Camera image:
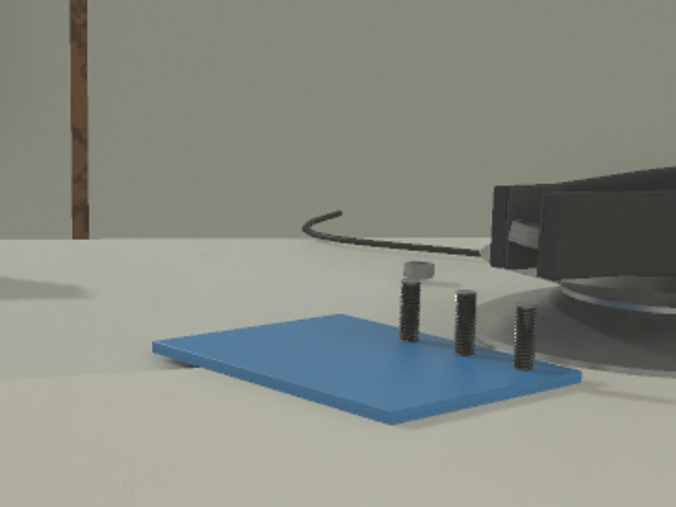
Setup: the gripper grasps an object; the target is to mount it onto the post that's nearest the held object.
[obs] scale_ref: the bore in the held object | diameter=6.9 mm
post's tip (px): (526, 303)
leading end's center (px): (527, 244)
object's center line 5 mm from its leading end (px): (532, 225)
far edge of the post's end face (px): (526, 301)
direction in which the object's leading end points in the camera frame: [-0.24, 0.95, 0.20]
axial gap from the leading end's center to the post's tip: 15 mm
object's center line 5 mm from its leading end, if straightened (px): (528, 224)
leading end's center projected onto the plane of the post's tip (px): (525, 301)
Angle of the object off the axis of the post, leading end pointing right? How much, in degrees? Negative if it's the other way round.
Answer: -12
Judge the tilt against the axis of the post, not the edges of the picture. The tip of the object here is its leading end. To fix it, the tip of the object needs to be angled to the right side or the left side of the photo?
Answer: It needs to be angled to the right side.
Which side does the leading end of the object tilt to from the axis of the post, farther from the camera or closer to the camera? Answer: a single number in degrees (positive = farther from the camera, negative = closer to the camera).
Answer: 0
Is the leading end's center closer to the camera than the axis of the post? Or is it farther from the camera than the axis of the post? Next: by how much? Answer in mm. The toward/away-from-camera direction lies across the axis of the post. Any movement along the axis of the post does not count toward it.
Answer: Can't tell exactly from this view: somewhere between 0 mm and 12 mm farther. I'd look again from closer, or from another side.
